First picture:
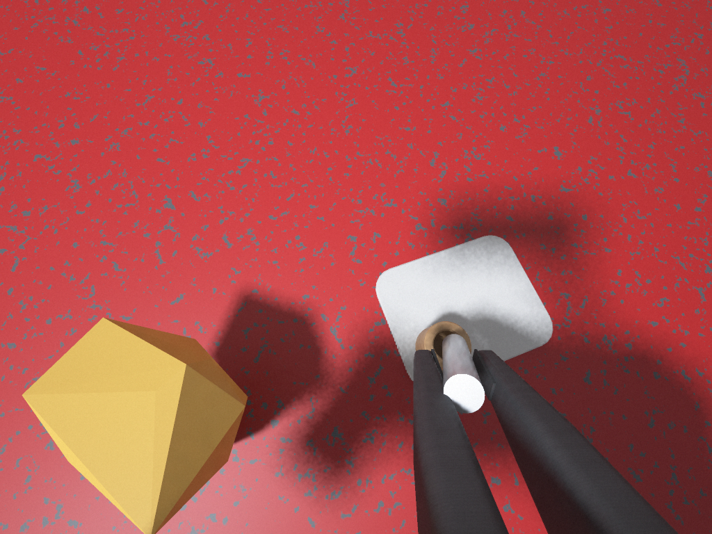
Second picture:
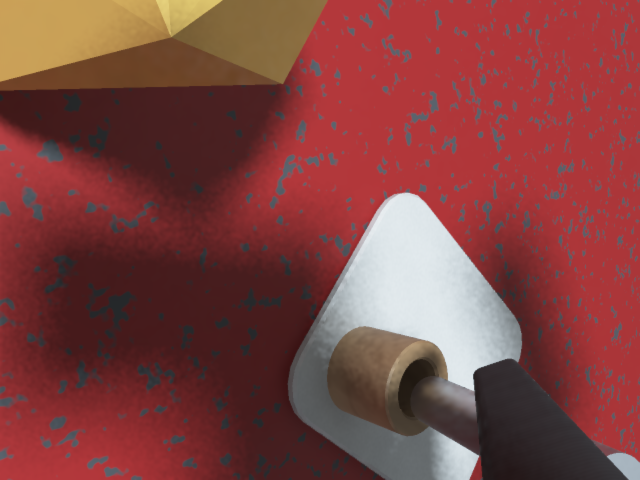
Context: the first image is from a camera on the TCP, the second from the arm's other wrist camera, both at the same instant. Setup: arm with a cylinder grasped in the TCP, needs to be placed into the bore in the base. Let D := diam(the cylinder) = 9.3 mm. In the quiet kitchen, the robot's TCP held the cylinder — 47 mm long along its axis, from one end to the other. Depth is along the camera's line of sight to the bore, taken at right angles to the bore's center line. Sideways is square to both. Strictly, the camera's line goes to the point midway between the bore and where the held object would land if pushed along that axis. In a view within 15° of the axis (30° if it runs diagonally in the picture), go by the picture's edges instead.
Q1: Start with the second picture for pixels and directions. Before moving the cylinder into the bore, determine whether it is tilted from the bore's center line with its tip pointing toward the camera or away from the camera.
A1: away
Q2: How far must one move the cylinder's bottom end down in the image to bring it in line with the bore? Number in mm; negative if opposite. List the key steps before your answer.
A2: Tip at (432, 399), bore at (419, 388)
Gap along the axis ≈ 3.0 mm
Pushed straight in, it lands at (420, 395)
Its miss has a component of 6.8 px down in the image
Scale that way ≈ 5.16 px/mm
Offset = 6.8 / 5.16 = 1.3 mm
Final answer: -1.3
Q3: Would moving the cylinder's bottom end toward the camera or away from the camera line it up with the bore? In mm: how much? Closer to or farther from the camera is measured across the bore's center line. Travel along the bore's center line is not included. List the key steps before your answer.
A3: The second picture: tip at (432, 399), bore at (419, 388)
The first picture: tip at (454, 346), bore at (448, 345)
Let g be the gap along the axis, d the offset away from the second picture's camera, and s the offset downward in the second picture
s ≈ 1.3 mm
In the second picture it looks 2.9 mm out along the axis: 0.8 g + 0.61 d = 2.9
In the first picture it looks 2.2 mm out along the axis: 0.32 g + 0.87 d + 0.37 s = 2.2
Solving: g = 2.9 mm, d = 0.9 mm
Final answer: toward, 0.9 mm
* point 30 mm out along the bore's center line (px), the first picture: (479, 337)
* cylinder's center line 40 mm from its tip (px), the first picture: (461, 382)
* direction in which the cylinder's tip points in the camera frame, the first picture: [0.26, 0.01, 0.96]
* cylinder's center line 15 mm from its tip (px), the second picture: (473, 420)
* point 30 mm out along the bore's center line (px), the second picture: (564, 435)
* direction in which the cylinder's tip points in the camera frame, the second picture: [-0.29, 0.02, 0.96]
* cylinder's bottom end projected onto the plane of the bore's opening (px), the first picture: (451, 346)
